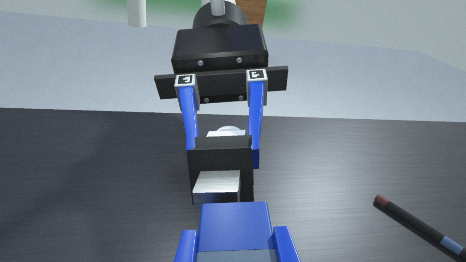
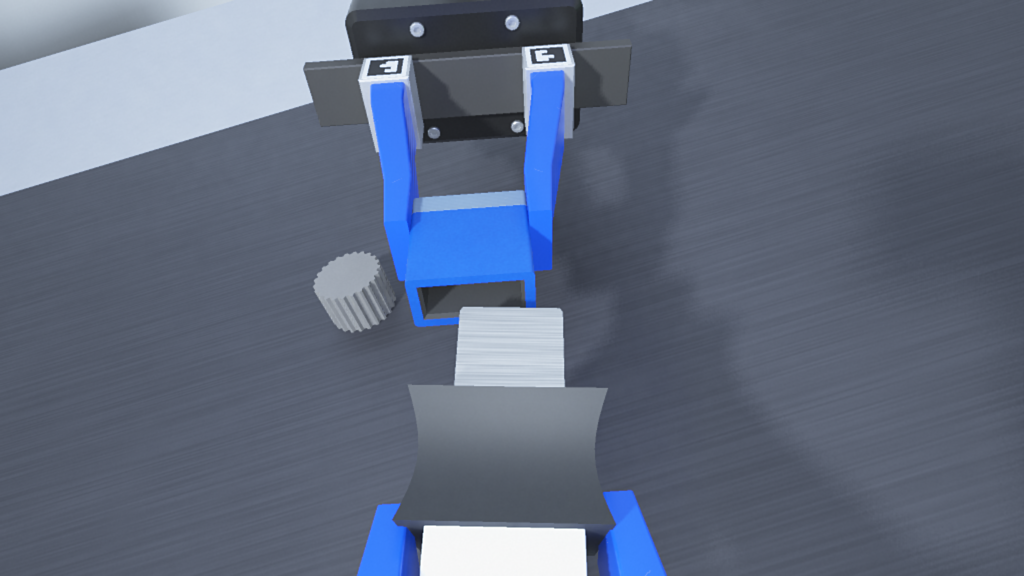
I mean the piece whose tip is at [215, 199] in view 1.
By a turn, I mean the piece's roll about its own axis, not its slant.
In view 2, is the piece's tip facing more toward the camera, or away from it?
away
